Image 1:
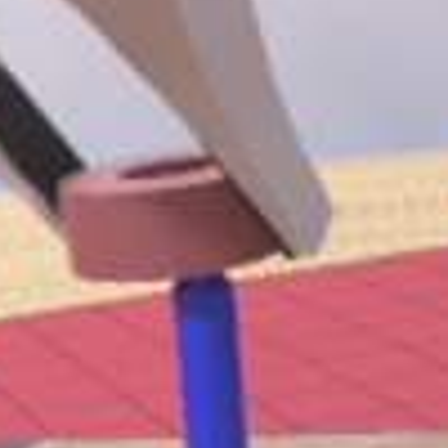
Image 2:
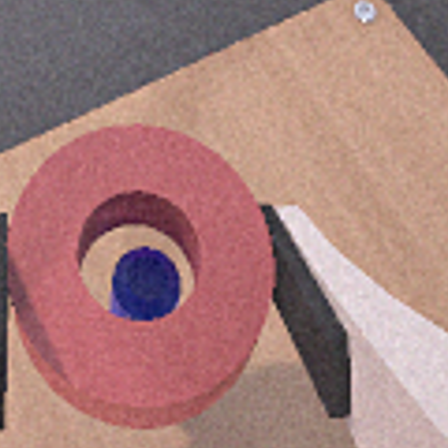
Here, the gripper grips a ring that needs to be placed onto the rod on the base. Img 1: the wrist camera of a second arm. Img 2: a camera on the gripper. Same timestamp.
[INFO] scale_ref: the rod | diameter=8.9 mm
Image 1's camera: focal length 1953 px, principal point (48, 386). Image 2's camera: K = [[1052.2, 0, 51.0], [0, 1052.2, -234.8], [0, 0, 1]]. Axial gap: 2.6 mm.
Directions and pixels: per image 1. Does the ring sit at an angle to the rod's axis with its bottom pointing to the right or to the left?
Right
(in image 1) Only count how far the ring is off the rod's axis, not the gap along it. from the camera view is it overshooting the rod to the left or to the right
to the left
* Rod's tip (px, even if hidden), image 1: (201, 271)
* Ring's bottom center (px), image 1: (182, 254)
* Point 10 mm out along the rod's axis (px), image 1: (194, 198)
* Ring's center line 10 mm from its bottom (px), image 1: (172, 182)
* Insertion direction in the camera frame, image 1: [0.10, 0.96, 0.25]
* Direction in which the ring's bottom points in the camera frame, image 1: [0.16, 0.95, 0.26]
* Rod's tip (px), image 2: (147, 277)
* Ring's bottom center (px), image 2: (136, 284)
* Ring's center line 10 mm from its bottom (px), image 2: (138, 258)
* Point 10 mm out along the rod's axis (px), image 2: (152, 248)
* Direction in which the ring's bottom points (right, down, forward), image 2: [0.04, 0.67, 0.74]
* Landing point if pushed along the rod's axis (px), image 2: (135, 291)
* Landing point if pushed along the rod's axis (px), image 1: (184, 273)
